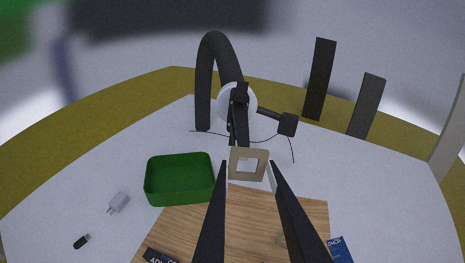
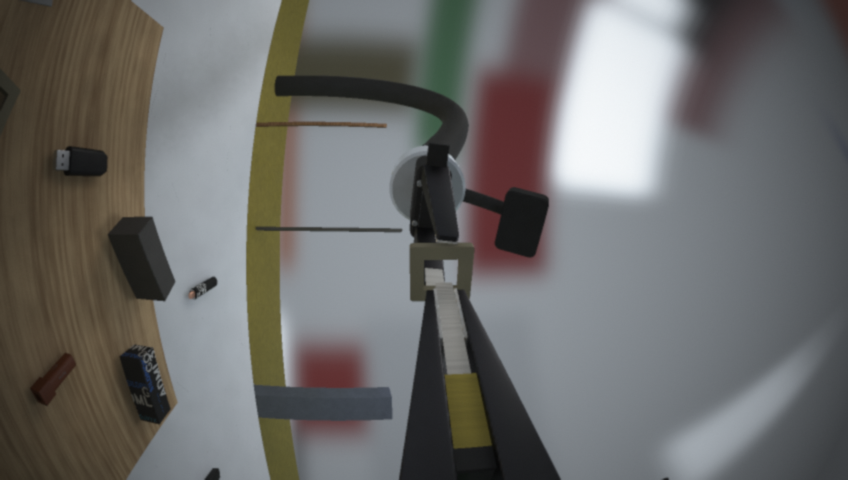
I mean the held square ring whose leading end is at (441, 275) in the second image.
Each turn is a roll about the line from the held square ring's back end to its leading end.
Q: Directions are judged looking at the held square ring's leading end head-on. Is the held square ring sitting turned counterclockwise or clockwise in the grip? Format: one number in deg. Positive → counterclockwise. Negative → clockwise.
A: 6

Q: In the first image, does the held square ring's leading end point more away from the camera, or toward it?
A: away

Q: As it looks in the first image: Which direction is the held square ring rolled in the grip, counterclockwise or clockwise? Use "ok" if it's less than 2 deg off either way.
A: clockwise

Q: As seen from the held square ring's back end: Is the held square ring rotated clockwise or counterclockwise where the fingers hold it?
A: clockwise
